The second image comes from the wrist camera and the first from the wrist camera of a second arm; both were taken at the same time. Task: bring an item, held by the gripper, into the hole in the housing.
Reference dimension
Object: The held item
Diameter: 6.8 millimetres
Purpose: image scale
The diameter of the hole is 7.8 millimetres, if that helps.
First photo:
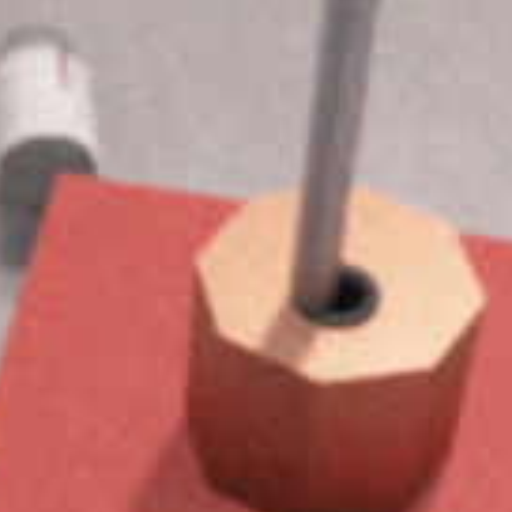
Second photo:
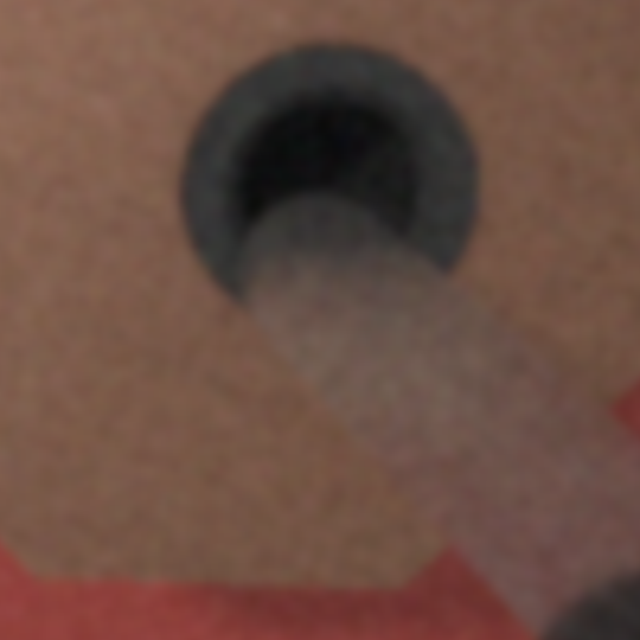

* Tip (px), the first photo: x=312, y=291
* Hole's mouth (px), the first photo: x=336, y=291
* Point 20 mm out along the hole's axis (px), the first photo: x=353, y=177
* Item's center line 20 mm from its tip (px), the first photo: x=327, y=177
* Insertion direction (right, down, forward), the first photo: [-0.03, 0.61, 0.79]
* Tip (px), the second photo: x=317, y=272
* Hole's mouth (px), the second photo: x=333, y=192
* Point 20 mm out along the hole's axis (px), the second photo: x=462, y=302
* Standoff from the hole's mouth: 0.1 mm
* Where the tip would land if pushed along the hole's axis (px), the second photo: x=316, y=272
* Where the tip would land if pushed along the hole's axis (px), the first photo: x=312, y=292

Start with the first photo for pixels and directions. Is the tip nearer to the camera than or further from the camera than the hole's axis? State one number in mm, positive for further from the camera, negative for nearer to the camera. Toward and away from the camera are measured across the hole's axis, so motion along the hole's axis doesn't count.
-0.8

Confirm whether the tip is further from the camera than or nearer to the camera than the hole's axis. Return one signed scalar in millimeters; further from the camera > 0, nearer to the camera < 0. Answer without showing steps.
-0.8

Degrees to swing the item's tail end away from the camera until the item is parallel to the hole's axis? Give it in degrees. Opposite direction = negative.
0

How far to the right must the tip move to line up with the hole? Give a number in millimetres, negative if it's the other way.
3.4

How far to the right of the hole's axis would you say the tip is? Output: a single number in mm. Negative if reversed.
-3.4

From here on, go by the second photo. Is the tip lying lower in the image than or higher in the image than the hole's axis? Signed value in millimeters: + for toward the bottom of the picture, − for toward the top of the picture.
3.4

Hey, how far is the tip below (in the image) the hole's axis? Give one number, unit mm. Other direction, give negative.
3.4
